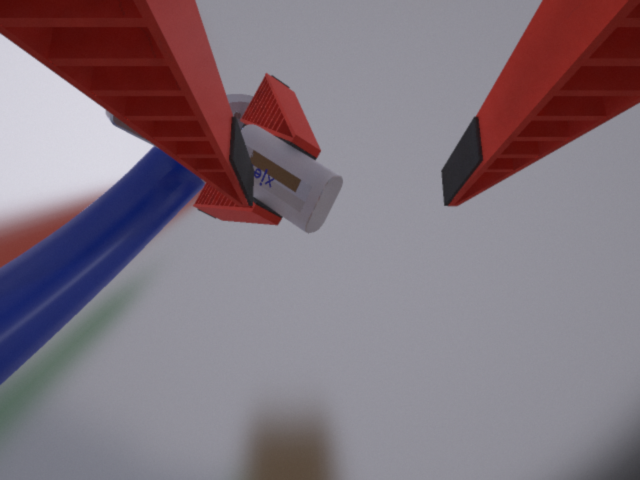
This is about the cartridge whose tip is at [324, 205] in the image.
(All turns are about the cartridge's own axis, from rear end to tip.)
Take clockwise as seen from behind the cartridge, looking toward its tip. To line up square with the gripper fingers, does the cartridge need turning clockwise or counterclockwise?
counterclockwise

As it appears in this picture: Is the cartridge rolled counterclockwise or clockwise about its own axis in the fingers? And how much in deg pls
13 degrees counterclockwise

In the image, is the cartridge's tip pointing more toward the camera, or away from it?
toward

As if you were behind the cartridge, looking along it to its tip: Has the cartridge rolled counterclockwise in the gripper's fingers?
no
